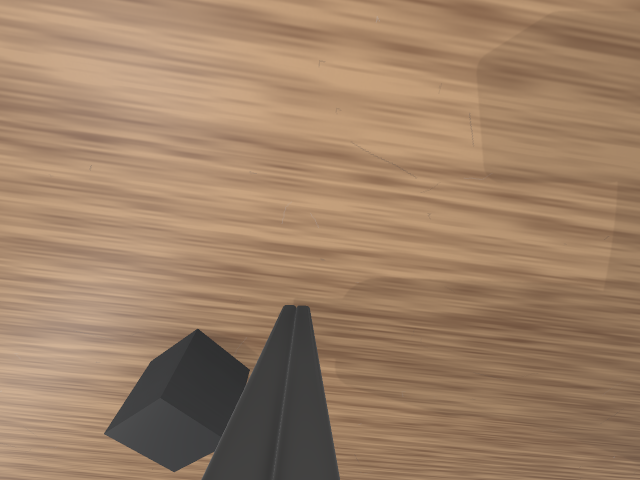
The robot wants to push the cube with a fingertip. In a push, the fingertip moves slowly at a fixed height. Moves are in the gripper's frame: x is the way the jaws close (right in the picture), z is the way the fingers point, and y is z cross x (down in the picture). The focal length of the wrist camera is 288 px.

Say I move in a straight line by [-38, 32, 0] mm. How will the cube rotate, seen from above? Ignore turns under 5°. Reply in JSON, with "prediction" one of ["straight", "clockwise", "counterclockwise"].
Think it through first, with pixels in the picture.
The push goes from [296, 310] to [214, 362].
In the picture, it goes mostly left.
The center of mass is at [186, 397]. Projected to the push's height, it's at [196, 374].
The push's line passes through the center of mass.
Pushing left, through the center of mass, slides it with almost no turn.
Answer: {"prediction": "straight"}

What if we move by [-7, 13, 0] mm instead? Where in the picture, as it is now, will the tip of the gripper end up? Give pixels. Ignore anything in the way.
[280, 332]

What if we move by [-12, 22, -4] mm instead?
[269, 355]
